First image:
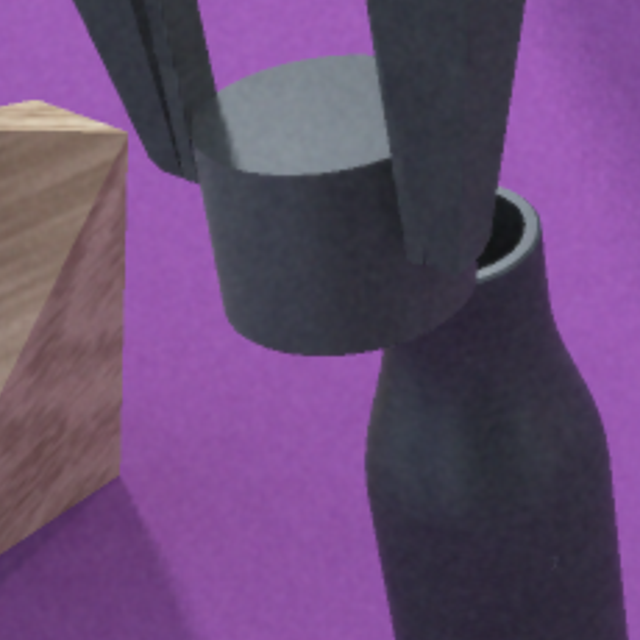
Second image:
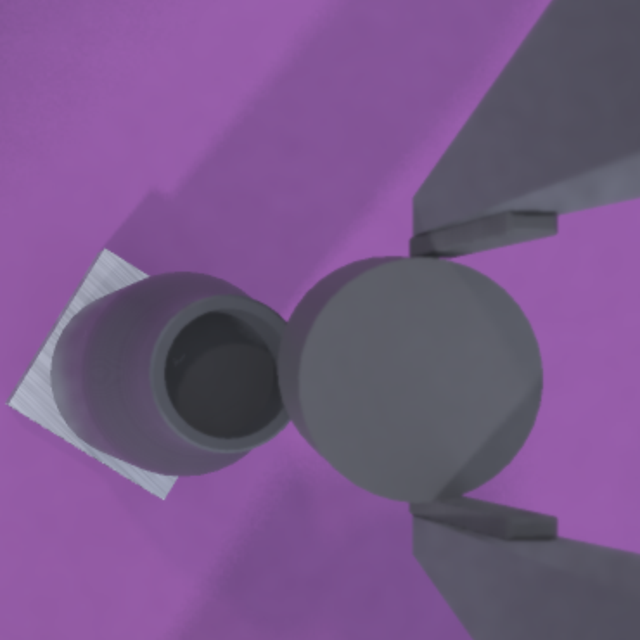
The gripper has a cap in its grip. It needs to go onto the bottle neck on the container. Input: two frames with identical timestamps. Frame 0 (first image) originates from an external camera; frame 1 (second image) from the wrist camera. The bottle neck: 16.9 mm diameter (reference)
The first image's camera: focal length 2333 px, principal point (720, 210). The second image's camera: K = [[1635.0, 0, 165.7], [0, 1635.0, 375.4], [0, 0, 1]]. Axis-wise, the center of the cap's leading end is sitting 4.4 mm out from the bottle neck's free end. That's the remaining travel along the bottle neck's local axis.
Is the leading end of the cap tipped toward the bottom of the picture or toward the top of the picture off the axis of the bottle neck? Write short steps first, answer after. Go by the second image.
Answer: Leading end at (386, 366)
10 mm back along its center line: (404, 374)
If it were straight, that would be at (415, 365)
The difference has a component of 8.2 px toward the bottom of the picture
At about 10.16 px/mm, that's 8.2 / 10.16 = 0.8 mm
Its back end leans asin(0.8 / 10) = 5° that way, so its leading end points toward the top of the picture
So: up
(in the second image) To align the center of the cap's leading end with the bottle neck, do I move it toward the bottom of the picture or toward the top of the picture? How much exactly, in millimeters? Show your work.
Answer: Leading end at (386, 366), bottle neck at (228, 373)
Gap along the axis ≈ 4.4 mm
Pushed straight on, it lands at (375, 366)
Its miss has a component of 7.2 px toward the top of the picture
Scale that way ≈ 9.39 px/mm
Offset = 7.2 / 9.39 = 0.8 mm
So: 0.8 mm down
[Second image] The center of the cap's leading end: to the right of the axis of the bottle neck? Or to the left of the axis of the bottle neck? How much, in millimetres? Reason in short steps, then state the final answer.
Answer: Leading end at (386, 366), bottle neck at (228, 373)
Gap along the axis ≈ 4.4 mm
Pushed straight on, it lands at (375, 366)
Its miss has a component of 146.4 px to the right
Scale that way ≈ 9.17 px/mm
Offset = 146.4 / 9.17 = 16.0 mm
So: 16.0 mm right
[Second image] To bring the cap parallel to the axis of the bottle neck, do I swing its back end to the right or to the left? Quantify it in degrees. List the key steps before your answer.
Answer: Leading end at (386, 366)
10 mm back along its center line: (404, 374)
If it were straight, that would be at (415, 365)
The difference has a component of 10.4 px to the left
At about 9.82 px/mm, that's 10.4 / 9.82 = 1.1 mm
Its back end leans asin(1.1 / 10) = 6° that way, so its leading end points to the right
So: 6 degrees right
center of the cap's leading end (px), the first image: (351, 289)
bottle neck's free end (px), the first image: (454, 231)
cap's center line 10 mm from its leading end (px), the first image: (336, 193)
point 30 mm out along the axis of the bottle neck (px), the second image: (292, 373)
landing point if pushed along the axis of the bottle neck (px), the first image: (358, 326)
